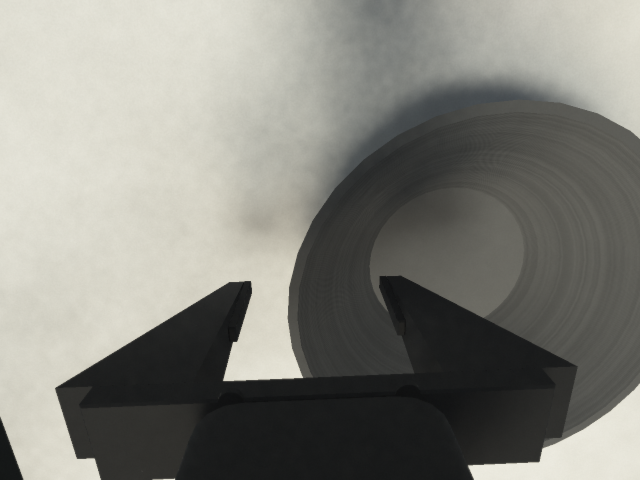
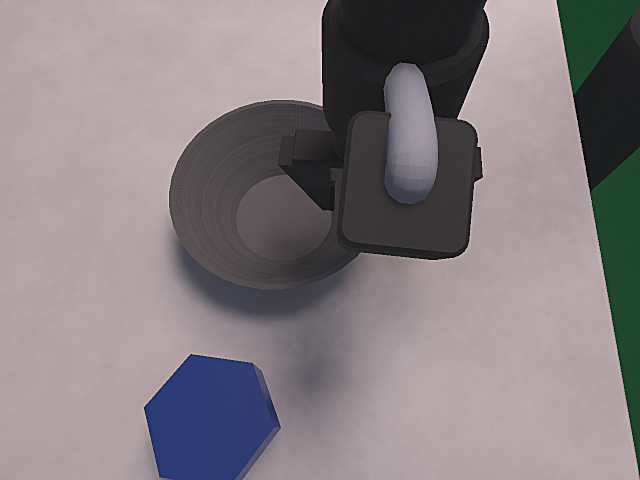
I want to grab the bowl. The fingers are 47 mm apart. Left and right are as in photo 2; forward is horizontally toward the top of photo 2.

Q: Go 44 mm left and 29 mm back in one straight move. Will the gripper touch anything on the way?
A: Yes.
